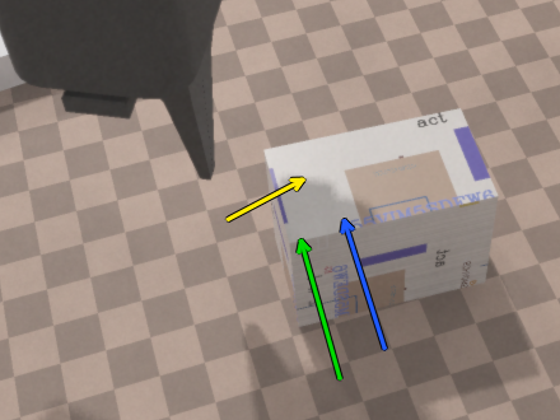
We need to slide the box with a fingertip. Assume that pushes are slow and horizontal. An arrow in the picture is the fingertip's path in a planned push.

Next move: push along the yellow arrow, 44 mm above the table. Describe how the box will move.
It slides, and turns clockwise by about 15° (seen from above).
